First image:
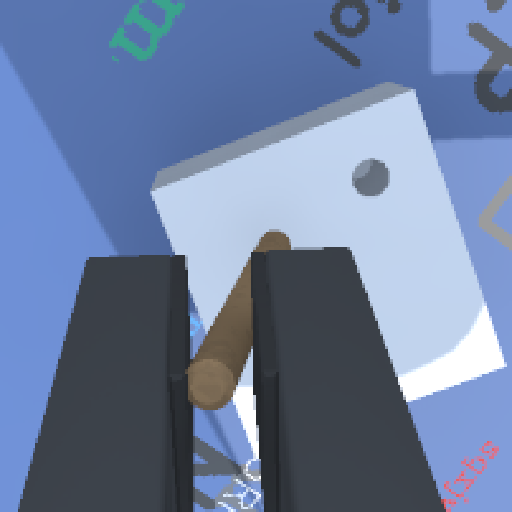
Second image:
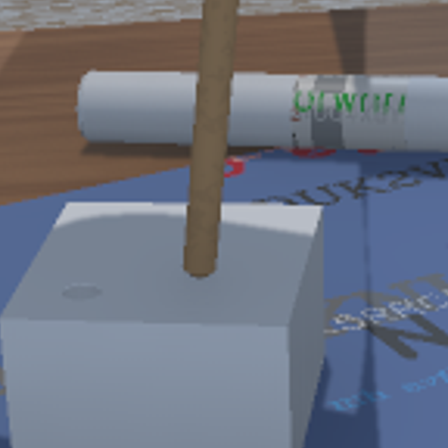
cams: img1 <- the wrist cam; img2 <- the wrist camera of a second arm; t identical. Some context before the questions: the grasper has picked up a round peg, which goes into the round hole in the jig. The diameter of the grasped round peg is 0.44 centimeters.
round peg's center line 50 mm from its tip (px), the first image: (231, 337)
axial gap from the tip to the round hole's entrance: 1 mm
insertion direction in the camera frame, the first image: [0.00, -0.26, 0.97]
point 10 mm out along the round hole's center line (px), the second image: (76, 221)
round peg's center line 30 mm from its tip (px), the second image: (216, 56)
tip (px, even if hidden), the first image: (275, 245)
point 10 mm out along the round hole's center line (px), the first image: (381, 188)
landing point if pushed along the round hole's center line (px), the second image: (199, 283)
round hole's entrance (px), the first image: (371, 178)
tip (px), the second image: (199, 272)
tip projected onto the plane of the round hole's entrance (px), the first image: (274, 243)

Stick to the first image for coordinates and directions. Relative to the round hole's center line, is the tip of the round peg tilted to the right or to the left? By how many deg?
right, 8°

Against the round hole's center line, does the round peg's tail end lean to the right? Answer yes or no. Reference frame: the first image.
no
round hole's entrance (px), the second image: (81, 291)

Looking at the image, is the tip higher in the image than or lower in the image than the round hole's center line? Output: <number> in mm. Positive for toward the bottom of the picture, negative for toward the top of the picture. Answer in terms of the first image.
9

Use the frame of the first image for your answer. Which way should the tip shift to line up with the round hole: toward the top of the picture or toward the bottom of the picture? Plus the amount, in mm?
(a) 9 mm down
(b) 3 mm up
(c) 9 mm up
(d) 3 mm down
c
